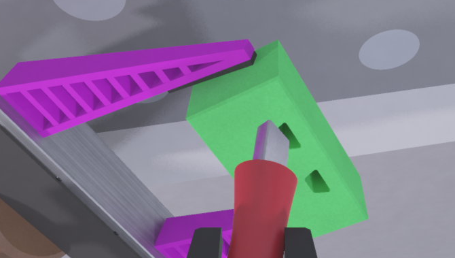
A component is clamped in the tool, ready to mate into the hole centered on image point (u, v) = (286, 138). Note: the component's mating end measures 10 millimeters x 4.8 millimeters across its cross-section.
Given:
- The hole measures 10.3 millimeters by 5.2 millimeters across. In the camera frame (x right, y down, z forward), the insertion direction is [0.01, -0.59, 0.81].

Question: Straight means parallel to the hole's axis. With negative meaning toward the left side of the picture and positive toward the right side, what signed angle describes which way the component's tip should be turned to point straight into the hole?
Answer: -6°

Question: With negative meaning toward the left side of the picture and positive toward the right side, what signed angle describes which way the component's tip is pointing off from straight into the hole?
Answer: +6°

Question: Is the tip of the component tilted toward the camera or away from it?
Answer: toward

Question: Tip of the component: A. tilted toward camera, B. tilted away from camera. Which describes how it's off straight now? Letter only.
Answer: A

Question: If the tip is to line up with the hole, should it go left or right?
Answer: Right

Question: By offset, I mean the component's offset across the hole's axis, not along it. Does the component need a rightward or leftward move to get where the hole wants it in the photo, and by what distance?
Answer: Rightward, 3.7 mm

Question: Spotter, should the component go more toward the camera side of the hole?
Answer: No

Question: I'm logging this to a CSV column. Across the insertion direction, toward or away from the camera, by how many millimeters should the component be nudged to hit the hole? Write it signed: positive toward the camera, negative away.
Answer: -17.7

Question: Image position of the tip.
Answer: (271, 132)

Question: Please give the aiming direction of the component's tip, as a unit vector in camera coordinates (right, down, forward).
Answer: [0.11, -0.80, 0.60]

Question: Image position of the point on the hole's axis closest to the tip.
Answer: (287, 186)

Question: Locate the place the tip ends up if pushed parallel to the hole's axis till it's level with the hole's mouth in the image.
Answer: (272, 86)

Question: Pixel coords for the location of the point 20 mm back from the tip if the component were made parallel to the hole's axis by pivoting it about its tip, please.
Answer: (271, 192)

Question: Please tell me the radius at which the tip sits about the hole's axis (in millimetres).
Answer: 18.0
